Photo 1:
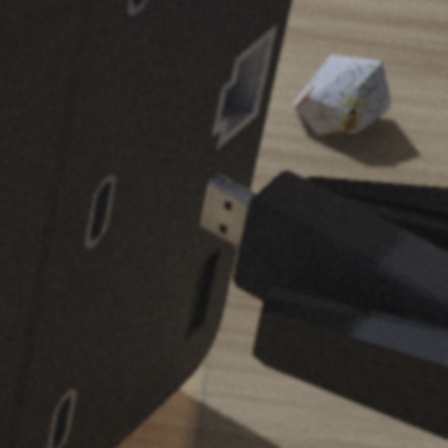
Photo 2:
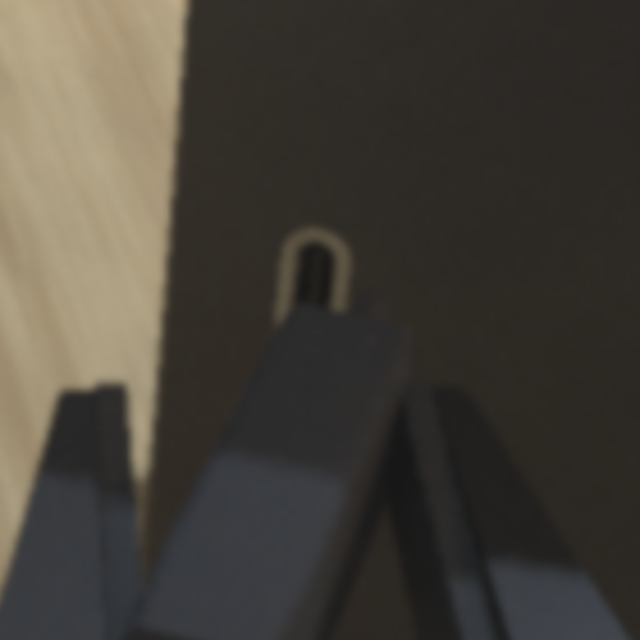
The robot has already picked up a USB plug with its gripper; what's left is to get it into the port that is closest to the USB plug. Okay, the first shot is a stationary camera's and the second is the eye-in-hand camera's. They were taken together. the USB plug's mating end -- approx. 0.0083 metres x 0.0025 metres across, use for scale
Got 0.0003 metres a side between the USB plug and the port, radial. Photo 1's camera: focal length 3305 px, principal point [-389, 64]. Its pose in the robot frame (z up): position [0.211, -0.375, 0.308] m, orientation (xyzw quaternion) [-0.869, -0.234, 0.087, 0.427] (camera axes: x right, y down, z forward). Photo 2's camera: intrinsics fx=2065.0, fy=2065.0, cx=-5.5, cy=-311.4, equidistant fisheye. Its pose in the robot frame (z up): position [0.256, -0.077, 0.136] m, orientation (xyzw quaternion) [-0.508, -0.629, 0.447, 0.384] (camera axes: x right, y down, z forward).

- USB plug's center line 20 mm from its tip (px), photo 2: [287, 517]
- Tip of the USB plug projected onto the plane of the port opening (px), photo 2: [402, 261]
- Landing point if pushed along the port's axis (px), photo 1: [134, 160]
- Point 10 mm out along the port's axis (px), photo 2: [275, 365]
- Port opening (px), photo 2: [312, 291]
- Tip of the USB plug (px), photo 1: [207, 199]
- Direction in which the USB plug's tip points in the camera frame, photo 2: [0.39, -0.27, 0.88]
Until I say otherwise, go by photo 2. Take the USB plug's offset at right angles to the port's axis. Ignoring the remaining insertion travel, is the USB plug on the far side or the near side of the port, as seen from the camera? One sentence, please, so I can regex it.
It is on the near side.
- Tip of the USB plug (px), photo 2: [368, 339]
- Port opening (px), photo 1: [100, 211]
